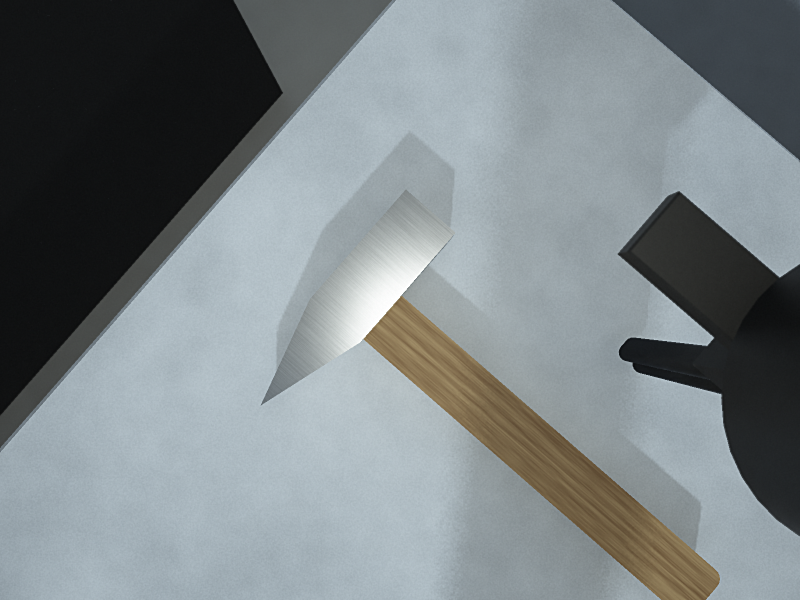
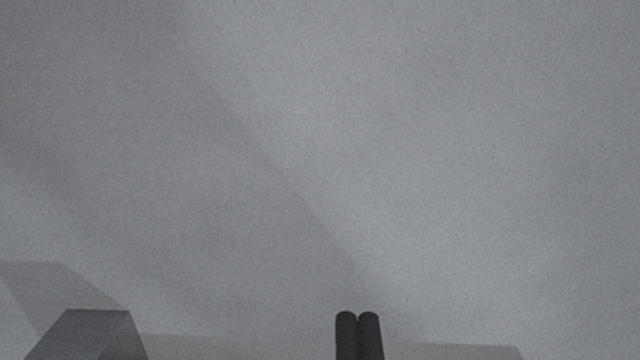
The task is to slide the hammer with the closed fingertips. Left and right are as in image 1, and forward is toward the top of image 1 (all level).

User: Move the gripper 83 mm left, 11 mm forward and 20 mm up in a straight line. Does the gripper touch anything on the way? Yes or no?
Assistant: No
